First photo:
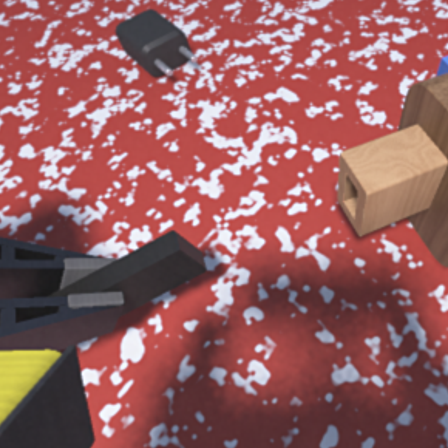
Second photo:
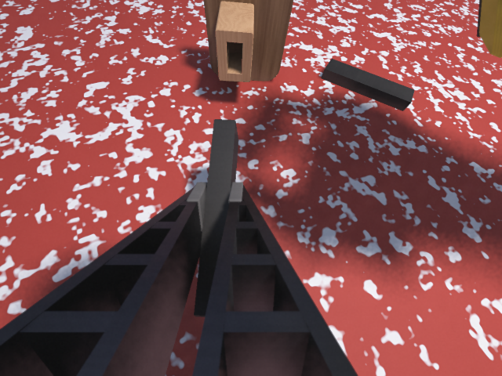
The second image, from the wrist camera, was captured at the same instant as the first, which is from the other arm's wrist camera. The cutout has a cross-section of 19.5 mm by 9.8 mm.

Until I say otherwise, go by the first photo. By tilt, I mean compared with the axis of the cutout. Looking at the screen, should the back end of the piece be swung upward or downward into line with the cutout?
upward
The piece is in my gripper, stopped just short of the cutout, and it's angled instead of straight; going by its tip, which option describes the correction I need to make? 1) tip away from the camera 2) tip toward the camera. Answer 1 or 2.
1
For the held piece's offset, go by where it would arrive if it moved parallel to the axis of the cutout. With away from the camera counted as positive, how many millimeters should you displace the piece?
4.5 mm
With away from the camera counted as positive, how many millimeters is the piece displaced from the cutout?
-4.5 mm
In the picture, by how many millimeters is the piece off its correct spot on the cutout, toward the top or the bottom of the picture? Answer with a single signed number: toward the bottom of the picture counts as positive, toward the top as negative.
-2.8 mm
